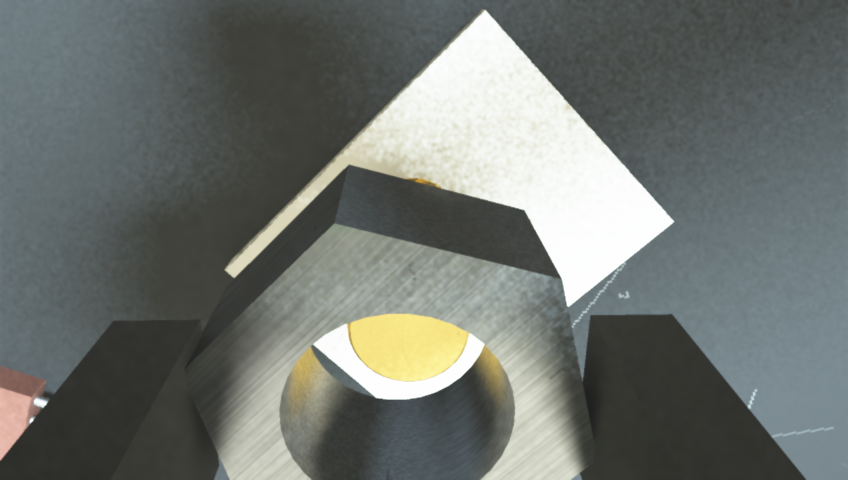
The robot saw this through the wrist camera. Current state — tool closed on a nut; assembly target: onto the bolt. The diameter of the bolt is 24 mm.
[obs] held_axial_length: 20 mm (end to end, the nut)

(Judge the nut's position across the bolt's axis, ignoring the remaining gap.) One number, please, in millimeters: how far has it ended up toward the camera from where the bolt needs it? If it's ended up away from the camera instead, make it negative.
+19.8 mm
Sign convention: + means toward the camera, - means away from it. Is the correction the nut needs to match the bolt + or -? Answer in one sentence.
The correction is -.
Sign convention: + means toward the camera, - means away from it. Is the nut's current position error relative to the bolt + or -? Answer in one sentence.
The error is +.
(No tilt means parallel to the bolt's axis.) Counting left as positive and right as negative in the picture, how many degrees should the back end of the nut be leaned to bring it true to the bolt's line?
2°
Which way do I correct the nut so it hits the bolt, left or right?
right
